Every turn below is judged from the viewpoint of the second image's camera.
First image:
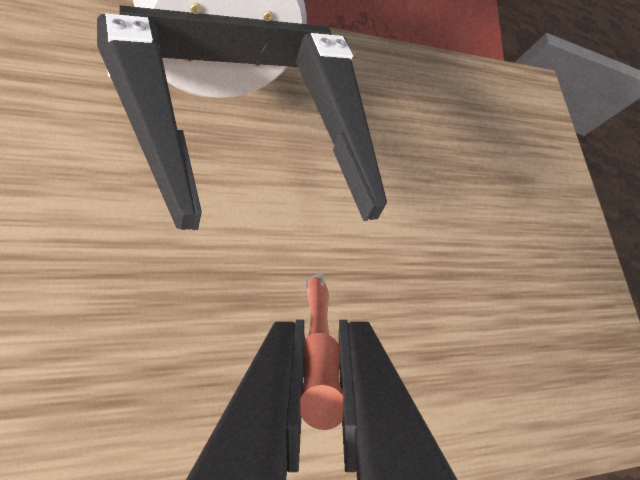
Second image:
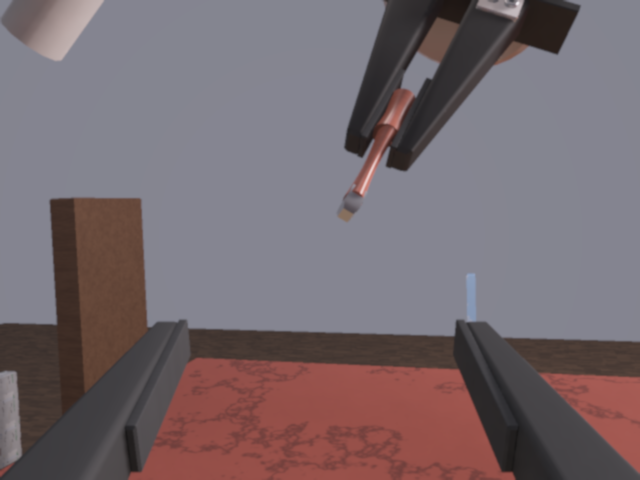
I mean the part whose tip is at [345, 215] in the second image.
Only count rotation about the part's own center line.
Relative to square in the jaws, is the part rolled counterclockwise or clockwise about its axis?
clockwise
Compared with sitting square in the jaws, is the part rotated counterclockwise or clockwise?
clockwise
